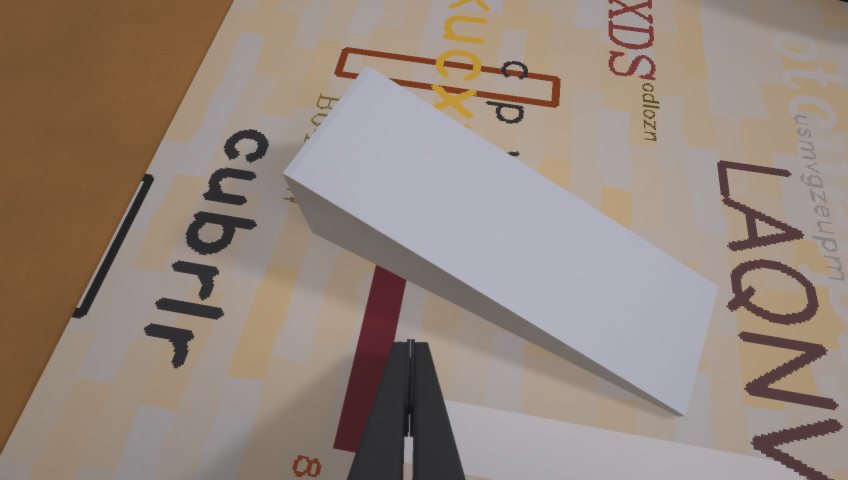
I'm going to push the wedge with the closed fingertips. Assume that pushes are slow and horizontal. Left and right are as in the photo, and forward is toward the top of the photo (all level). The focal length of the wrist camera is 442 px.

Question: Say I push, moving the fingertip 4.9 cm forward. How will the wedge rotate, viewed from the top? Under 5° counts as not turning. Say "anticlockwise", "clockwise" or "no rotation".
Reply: clockwise

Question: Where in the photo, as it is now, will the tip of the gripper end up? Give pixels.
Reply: (414, 182)

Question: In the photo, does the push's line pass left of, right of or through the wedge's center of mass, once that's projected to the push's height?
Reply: Left of it

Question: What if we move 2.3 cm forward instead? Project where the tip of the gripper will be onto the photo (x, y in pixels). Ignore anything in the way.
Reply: (411, 265)

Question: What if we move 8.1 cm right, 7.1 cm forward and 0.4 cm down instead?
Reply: (665, 132)

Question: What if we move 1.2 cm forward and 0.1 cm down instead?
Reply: (411, 305)
